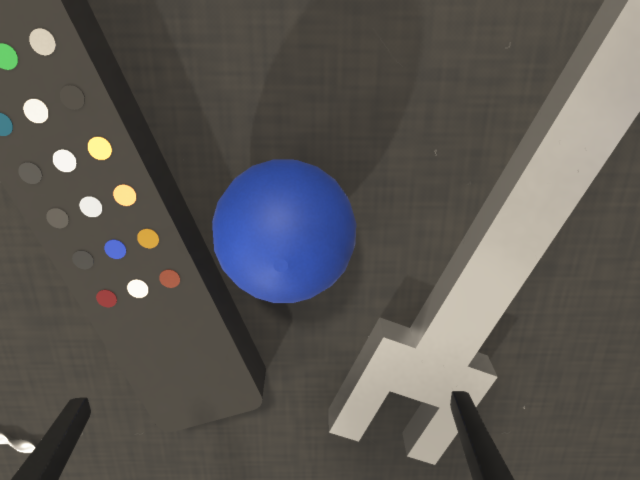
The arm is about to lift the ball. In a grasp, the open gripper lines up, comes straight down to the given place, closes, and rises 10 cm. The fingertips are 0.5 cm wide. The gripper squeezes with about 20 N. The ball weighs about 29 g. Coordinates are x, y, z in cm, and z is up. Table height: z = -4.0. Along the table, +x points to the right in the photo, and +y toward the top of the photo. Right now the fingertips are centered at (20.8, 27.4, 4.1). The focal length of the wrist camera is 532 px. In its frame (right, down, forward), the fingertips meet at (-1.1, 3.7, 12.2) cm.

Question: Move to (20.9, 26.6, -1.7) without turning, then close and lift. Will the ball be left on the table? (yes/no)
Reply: yes

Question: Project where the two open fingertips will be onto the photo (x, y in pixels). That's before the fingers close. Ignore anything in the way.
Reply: (163, 300) and (410, 296)

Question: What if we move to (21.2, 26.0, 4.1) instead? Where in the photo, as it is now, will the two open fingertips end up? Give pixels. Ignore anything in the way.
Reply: (116, 450) and (459, 444)
